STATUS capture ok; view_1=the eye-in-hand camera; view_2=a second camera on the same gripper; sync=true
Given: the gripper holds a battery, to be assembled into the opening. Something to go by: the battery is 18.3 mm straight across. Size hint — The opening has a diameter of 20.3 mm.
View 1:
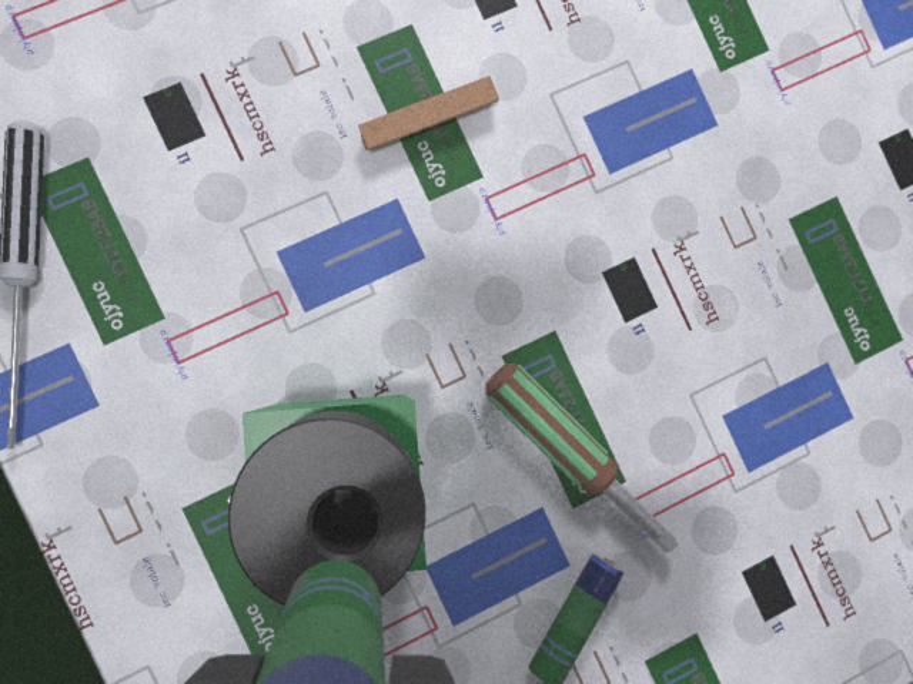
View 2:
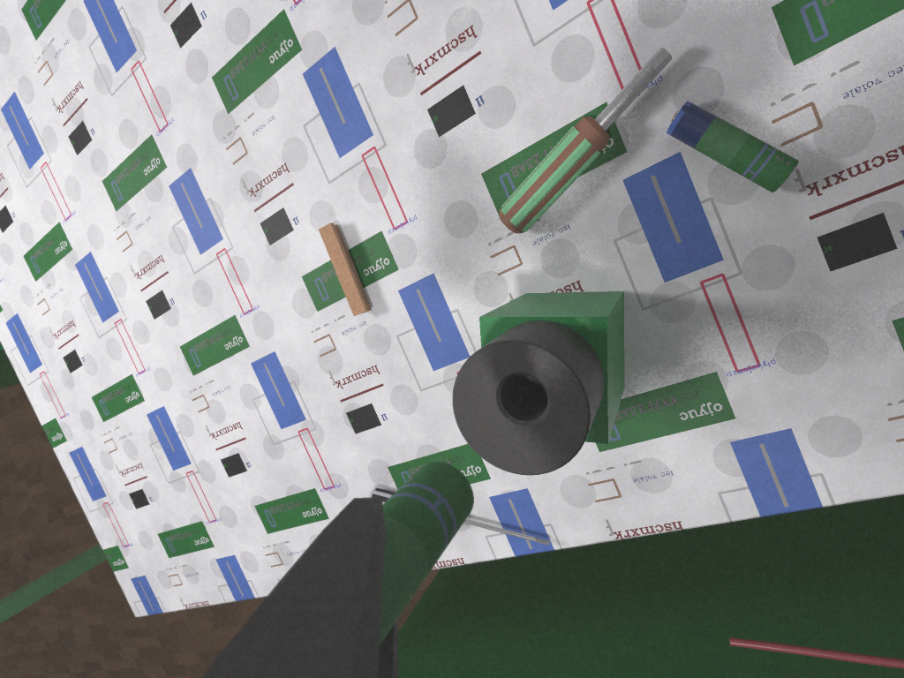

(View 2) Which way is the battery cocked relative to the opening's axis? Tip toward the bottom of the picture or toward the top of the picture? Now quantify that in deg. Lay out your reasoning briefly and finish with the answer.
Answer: Tip at [443, 492]
30 mm back along its center line: [386, 560]
If it were straight, that would be at [386, 560]
The difference has a component of 0.0 px toward the top of the picture
At about 3.95 px/mm, that's 0.0 / 3.95 = 0.0 mm
Its rear end leans asin(0.0 / 30) = 0° that way
Final answer: 0°

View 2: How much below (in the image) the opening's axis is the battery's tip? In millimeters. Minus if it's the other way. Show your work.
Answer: Tip at [443, 492], opening at [522, 399]
Gap along the axis ≈ 79.3 mm
Pushed straight in, it lands at [522, 397]
Its miss has a component of 1.7 px toward the top of the picture
Scale that way ≈ 2.26 px/mm
Offset = 1.7 / 2.26 = 0.8 mm
Final answer: -0.8

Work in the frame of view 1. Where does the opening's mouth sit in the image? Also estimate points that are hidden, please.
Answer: [345, 523]

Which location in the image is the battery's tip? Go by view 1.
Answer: [334, 606]

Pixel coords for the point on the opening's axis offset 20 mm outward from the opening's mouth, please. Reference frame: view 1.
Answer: [342, 538]

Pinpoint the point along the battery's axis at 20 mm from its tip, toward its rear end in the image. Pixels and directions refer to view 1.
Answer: [328, 645]

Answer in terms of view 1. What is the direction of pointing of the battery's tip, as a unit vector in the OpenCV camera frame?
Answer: [-0.11, 0.04, 0.99]

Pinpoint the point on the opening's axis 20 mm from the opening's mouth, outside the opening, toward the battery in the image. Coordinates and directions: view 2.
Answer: [508, 416]

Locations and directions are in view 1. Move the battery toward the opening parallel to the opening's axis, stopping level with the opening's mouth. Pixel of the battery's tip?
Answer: [347, 523]
